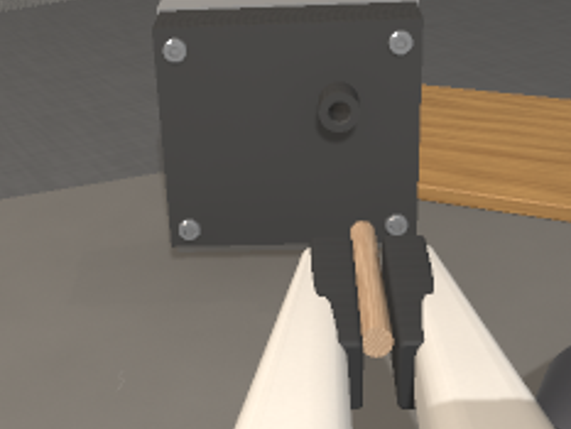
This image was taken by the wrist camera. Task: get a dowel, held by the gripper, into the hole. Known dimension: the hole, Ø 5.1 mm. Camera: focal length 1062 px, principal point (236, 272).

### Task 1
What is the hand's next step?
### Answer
Tilt the dowel's back end 9° further from the camera, pivoting on its leading end. Move the dowel 0.0021 m to the left and 0.0008 m nearer to the camera. Then slide it straight in.
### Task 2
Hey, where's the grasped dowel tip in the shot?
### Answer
(362, 233)
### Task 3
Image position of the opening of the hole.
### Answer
(339, 112)
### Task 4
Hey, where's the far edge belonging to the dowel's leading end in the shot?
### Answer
(363, 244)
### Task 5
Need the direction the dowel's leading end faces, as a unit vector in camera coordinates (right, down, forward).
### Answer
[0.07, -0.34, 0.94]
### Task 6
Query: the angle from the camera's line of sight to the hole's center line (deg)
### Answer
20°
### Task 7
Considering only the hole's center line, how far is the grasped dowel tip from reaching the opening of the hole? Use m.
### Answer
0.0668 m
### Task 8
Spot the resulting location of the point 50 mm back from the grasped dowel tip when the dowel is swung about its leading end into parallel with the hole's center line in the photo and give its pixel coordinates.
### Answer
(379, 377)
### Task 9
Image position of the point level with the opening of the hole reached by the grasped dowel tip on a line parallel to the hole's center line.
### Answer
(348, 114)
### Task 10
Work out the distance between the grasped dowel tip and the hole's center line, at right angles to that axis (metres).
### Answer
0.0022 m
